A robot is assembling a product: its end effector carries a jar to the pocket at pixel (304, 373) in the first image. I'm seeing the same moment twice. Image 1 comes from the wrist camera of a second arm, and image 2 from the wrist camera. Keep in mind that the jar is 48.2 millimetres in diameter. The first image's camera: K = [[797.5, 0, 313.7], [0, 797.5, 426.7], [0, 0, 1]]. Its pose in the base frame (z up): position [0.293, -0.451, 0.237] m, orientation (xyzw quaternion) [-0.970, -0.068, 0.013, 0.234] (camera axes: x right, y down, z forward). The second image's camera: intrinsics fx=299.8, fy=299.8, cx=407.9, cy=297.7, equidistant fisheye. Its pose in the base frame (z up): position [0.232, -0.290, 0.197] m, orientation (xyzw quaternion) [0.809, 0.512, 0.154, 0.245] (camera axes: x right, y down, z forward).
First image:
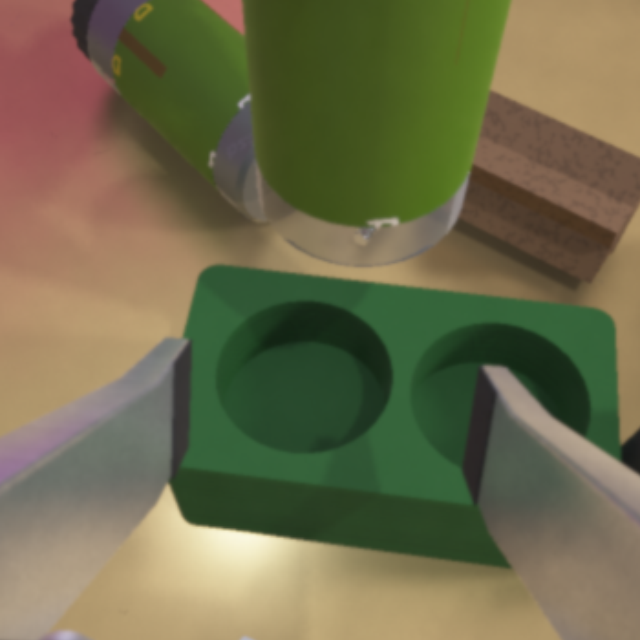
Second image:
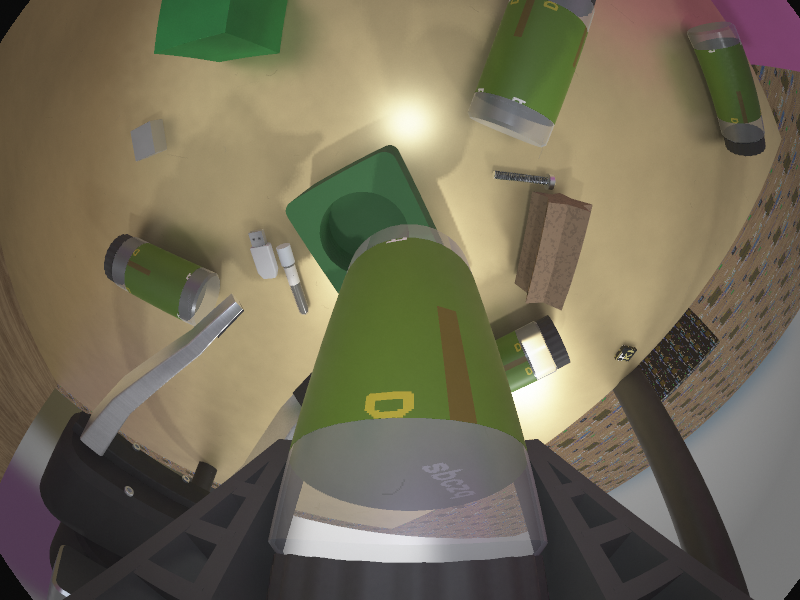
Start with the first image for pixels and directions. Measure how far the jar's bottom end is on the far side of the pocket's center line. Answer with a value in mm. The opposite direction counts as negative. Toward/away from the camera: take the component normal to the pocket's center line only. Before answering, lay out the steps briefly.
The first image: leading end at (359, 190), pocket at (304, 373)
The second image: leading end at (409, 280), pocket at (363, 235)
Let g be the gap along the axis, d the offset away from the first image's camera, and s the offset to the right in the first image
s ≈ 12.4 mm
In the first image it looks 42.9 mm out along the axis: 0.51 g + 0.86 d - 0.05 s = 42.9
In the second image it looks 10.2 mm out along the axis: 0.39 g - 0.74 d + 0.55 s = 10.2
Solving: g = 49.3 mm, d = 21.4 mm
Answer: 21.4
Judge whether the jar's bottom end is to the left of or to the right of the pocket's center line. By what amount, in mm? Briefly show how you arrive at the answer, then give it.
Leading end at (359, 190), pocket at (304, 373)
Gap along the axis ≈ 48.7 mm
Pushed straight in, it lands at (350, 311)
Its miss has a component of 43.6 px to the right
Scale that way ≈ 3.52 px/mm
Offset = 43.6 / 3.52 = 12.4 mm
Answer: 12.4 mm right
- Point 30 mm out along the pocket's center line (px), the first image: (303, 310)
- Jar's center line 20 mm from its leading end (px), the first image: (365, 123)
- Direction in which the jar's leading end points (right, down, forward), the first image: [0.00, 0.45, 0.89]
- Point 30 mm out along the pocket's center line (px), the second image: (354, 260)
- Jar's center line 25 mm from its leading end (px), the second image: (409, 318)
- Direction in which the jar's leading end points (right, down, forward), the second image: [0.01, -0.55, 0.83]
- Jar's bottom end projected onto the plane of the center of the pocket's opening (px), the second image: (409, 234)
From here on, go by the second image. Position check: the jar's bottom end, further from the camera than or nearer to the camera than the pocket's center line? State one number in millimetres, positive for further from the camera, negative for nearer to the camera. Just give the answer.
-5.3
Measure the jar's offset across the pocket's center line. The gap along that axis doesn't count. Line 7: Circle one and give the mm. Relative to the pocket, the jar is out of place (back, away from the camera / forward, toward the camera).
Forward, toward the camera, 5.3 mm
